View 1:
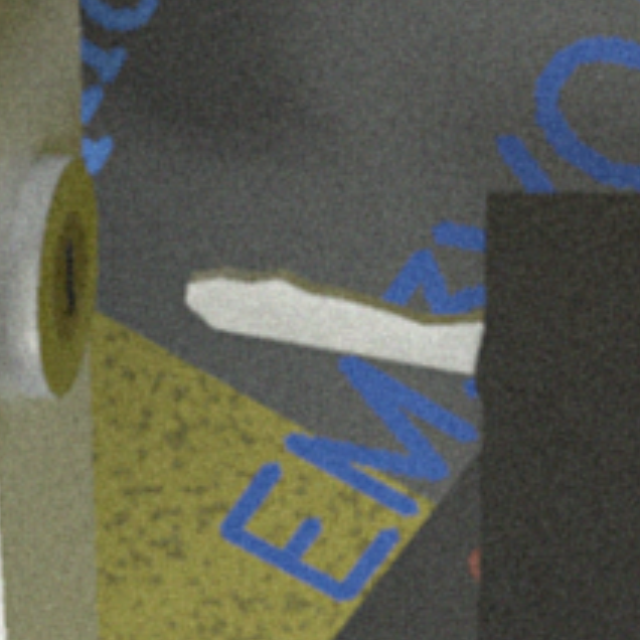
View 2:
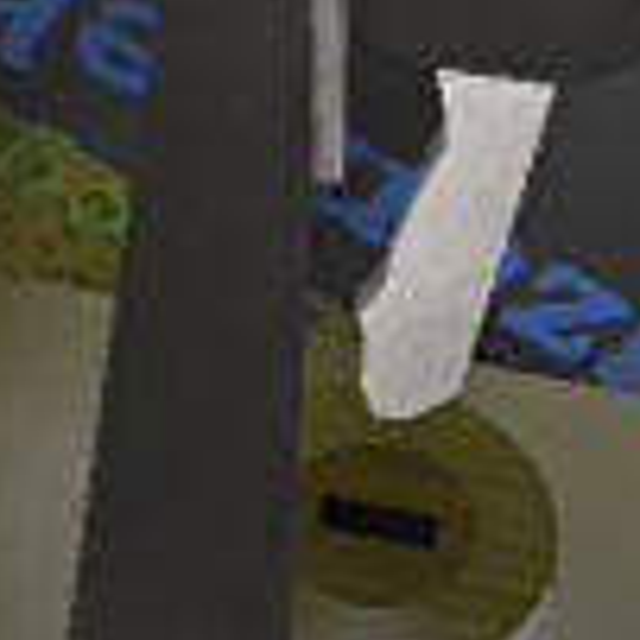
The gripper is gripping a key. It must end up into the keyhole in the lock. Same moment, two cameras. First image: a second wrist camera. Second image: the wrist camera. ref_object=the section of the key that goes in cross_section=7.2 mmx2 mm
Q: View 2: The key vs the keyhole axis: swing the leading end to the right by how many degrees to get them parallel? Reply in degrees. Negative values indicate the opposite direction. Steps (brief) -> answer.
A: Leading end at [390, 404]
30 mm back along its center line: [493, 45]
If it were straight, that would be at [431, 33]
The difference has a component of 63.7 px to the right
At about 18.81 px/mm, that's 63.7 / 18.81 = 3.4 mm
Its rear end leans asin(3.4 / 30) = 7° that way, so its leading end points to the left
Final answer: 7
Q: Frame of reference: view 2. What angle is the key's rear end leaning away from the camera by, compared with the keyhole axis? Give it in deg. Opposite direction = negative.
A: 0
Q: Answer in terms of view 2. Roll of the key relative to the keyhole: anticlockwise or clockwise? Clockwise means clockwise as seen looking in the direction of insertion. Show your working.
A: Across its leading end, its midline runs from [373, 401] to [407, 406]
Matched to the keyhole, that would run from [373, 399] to [407, 408]
So it's rolled about 10° anticlockwise
Final answer: anticlockwise
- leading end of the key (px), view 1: [189, 287]
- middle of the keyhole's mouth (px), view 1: [69, 278]
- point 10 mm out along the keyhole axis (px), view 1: [172, 286]
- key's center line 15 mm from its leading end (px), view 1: [340, 314]
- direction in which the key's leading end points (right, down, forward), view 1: [-0.98, -0.18, -0.09]
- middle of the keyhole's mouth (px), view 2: [378, 522]
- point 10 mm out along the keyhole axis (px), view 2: [388, 421]
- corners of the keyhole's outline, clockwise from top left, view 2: [322, 493], [442, 516], [434, 552], [313, 528]
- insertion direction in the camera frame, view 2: [-0.08, 0.77, 0.63]
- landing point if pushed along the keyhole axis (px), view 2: [377, 522]
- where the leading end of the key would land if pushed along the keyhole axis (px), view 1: [69, 278]
